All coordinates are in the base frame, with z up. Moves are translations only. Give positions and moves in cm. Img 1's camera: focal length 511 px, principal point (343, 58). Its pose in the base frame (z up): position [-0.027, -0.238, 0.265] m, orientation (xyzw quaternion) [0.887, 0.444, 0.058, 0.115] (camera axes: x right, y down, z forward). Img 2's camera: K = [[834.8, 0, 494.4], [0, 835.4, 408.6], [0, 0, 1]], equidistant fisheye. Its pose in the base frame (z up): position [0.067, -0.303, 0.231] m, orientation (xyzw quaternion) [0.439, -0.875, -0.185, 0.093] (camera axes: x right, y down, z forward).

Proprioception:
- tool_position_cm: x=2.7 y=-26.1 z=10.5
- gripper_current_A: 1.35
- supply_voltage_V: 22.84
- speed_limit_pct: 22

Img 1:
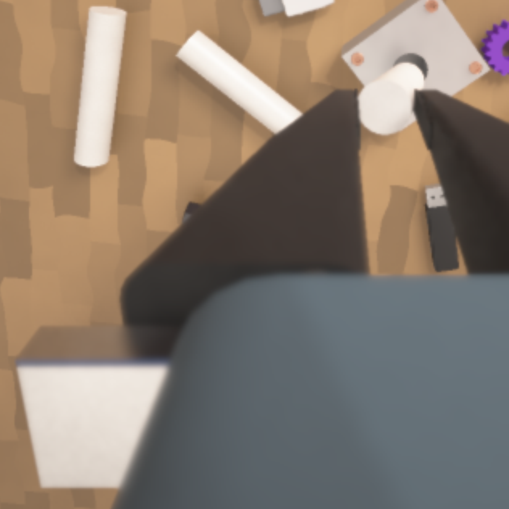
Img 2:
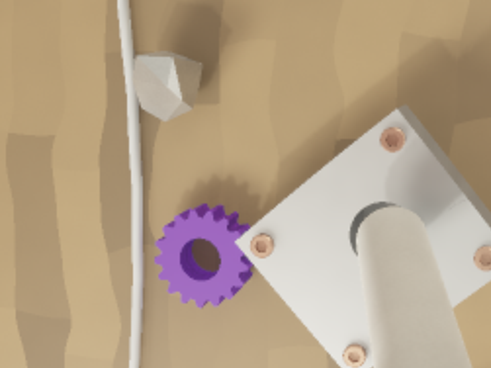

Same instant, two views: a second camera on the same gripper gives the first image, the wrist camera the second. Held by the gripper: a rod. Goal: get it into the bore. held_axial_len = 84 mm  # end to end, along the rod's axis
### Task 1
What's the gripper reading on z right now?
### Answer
10.5
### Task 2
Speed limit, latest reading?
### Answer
22%
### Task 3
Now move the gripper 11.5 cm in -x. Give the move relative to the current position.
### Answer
x=-11.5 y=0.0 z=0.0
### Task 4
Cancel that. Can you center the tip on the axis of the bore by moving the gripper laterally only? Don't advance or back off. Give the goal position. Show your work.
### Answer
Now at x=2.7 y=-26.1 z=10.5
Move by x=0.1 y=0.4 z=0.0
x: 2.7 + 0.1 = 2.8
y: -26.1 + 0.4 = -25.7
z: 10.5 + 0.0 = 10.5
Answer: x=2.8 y=-25.7 z=10.5
